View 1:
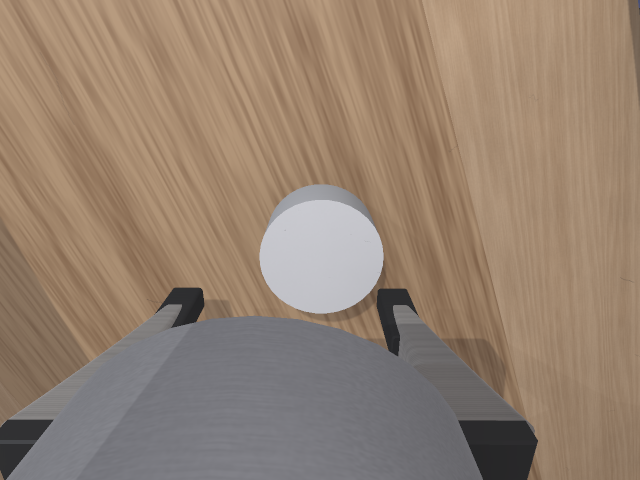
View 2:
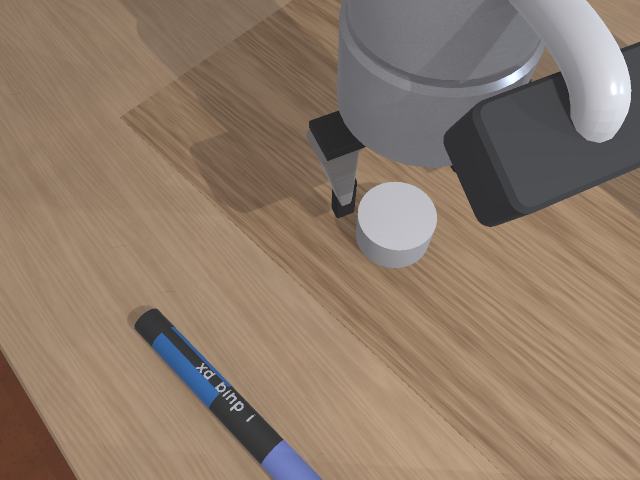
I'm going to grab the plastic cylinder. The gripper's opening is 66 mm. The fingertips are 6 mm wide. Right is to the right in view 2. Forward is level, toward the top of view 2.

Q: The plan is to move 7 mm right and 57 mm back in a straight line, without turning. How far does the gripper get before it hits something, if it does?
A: All the way
